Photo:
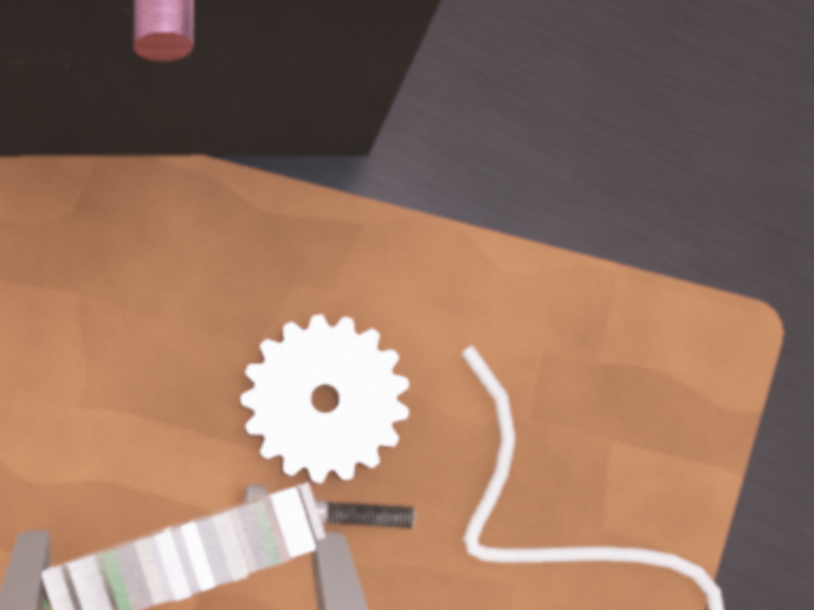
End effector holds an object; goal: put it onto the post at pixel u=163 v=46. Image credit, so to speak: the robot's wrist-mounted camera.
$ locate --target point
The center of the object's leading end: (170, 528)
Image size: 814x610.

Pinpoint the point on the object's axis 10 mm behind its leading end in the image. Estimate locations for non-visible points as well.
(186, 579)

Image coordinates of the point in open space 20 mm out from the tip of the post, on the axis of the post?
(162, 170)

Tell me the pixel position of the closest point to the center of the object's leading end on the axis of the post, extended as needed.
(160, 524)

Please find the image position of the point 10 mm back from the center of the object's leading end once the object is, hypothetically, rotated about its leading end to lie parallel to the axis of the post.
(169, 582)

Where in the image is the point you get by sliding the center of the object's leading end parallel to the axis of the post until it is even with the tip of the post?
(173, 107)

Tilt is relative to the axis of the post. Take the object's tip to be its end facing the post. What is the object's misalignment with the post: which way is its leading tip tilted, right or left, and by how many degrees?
Left, 19 degrees

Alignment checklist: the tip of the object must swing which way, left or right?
right

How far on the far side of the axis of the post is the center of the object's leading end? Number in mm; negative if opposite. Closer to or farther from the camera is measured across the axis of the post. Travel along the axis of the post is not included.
22.7

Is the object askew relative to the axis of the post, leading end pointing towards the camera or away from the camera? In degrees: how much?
3 degrees towards

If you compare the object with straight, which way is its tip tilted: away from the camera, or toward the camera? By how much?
Toward the camera, 3 degrees
